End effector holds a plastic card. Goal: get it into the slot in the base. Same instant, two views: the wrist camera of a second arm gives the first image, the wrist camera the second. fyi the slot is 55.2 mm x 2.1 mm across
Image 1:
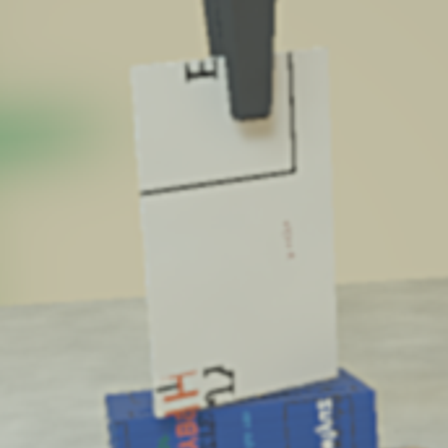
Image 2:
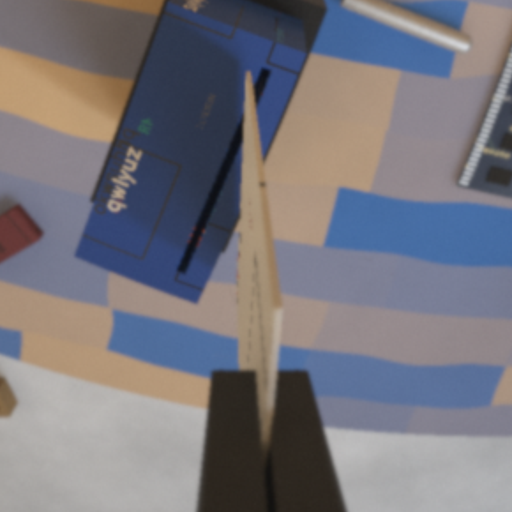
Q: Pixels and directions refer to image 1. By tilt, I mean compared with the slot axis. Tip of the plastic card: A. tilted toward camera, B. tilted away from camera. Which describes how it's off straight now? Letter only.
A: B
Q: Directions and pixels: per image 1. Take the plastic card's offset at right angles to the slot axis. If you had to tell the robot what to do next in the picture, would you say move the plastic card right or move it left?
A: I'd say move it left.
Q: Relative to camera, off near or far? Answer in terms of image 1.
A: Near
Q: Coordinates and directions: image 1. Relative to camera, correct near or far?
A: Far
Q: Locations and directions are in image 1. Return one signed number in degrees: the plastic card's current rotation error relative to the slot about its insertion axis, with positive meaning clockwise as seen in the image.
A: -18
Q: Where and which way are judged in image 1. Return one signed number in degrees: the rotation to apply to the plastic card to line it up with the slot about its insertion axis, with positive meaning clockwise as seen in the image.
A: 18
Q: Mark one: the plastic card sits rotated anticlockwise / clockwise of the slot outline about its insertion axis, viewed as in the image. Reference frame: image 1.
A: anticlockwise
